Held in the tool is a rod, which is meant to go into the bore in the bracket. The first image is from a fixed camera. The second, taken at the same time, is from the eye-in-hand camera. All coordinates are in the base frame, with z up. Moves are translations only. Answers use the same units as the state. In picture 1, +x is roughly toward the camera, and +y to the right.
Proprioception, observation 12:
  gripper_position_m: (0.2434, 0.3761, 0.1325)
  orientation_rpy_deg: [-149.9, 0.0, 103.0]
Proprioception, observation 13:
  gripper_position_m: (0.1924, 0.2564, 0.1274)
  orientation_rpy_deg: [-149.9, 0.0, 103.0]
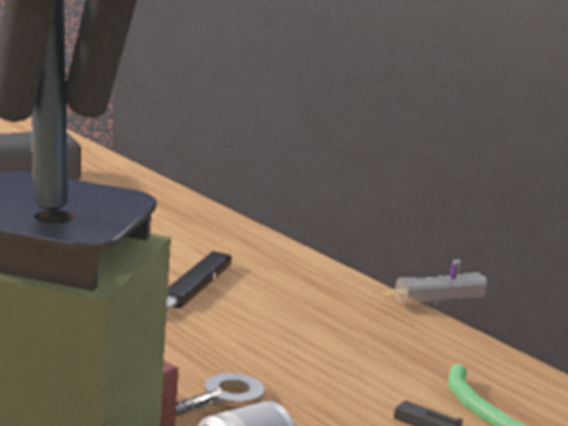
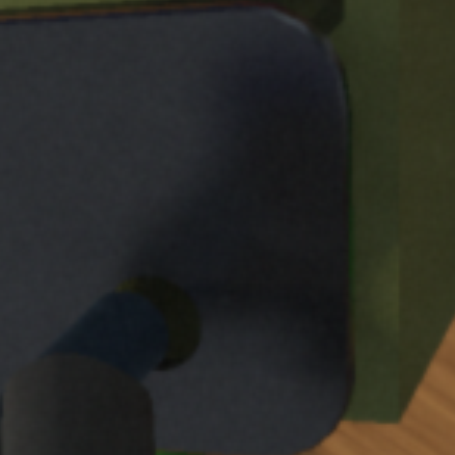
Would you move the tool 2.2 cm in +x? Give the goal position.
(0.2144, 0.2564, 0.1274)
